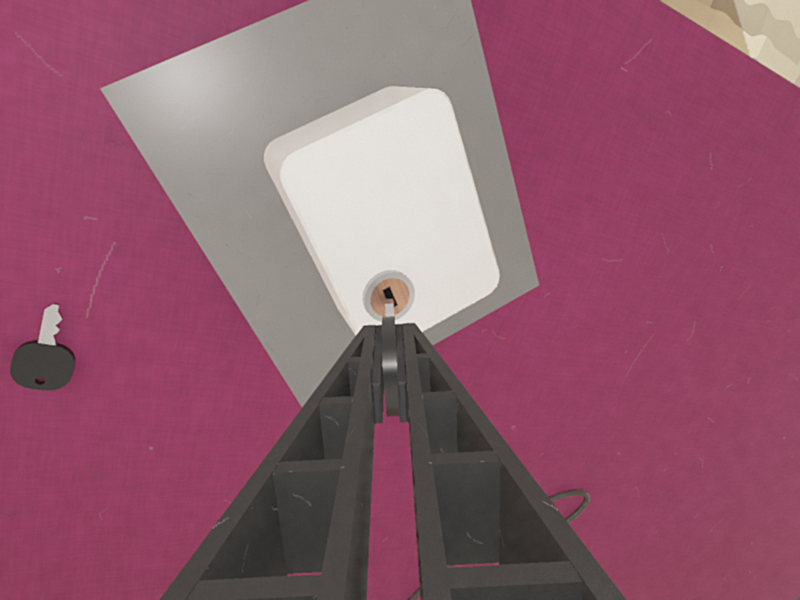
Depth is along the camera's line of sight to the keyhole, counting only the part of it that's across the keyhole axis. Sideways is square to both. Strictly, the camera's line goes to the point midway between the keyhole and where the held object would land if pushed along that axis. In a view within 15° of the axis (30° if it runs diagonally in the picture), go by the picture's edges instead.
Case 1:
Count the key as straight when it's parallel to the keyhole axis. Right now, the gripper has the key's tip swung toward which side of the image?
Right
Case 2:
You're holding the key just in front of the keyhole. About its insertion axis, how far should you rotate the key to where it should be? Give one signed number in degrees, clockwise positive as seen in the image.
-17°
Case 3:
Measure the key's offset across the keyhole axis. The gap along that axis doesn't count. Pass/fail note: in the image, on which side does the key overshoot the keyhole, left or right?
Left
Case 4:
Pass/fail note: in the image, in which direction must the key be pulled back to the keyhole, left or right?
Right
